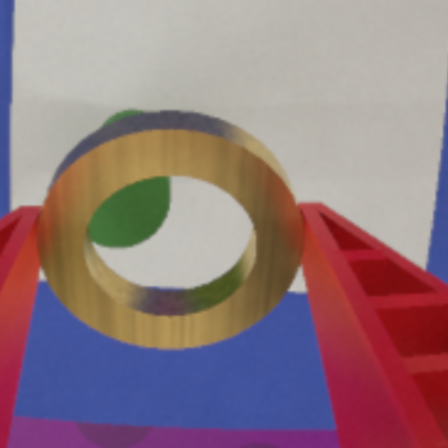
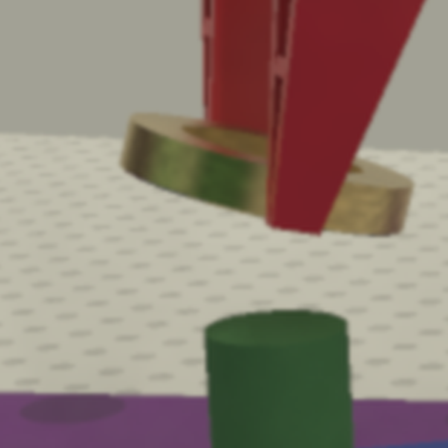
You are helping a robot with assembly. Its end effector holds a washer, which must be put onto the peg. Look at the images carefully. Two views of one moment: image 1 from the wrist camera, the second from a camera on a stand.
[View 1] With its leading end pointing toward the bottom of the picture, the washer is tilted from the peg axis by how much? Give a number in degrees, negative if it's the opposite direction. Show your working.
Leading end at (170, 226)
10 mm back along its center line: (170, 267)
If it were straight, that would be at (169, 247)
The difference has a component of 21.1 px toward the bottom of the picture
At about 7.3 px/mm, that's 21.1 / 7.3 = 2.9 mm
Its rear end leans asin(2.9 / 10) = 17° that way, so its leading end points toward the top of the picture
Answer: -17
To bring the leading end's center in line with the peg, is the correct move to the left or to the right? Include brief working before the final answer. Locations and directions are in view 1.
Leading end at (170, 226), peg at (116, 197)
Gap along the axis ≈ 14.4 mm
Pushed straight on, it lands at (170, 201)
Its miss has a component of 54.4 px to the right
Scale that way ≈ 6.18 px/mm
Offset = 54.4 / 6.18 = 8.8 mm
Answer: left
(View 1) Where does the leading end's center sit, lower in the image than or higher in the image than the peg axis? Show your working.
Leading end at (170, 226), peg at (116, 197)
Gap along the axis ≈ 14.4 mm
Pushed straight on, it lands at (170, 201)
Its miss has a component of 4.1 px toward the bottom of the picture
Scale that way ≈ 5.97 px/mm
Offset = 4.1 / 5.97 = 0.7 mm
Answer: lower
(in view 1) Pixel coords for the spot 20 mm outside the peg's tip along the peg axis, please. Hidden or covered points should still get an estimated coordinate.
(104, 232)
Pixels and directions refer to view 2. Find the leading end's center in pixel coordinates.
(261, 197)
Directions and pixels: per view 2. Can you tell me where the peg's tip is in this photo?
(275, 327)
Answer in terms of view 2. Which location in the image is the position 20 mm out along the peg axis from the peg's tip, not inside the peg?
(266, 165)
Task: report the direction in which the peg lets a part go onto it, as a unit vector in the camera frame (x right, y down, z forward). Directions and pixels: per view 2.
[0.05, 0.97, 0.22]
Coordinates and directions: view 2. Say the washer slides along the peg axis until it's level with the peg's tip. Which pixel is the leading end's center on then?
(267, 310)
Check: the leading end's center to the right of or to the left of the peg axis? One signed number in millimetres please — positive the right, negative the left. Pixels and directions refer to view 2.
-0.9
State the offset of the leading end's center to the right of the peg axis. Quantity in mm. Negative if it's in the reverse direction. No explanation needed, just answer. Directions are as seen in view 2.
-0.9
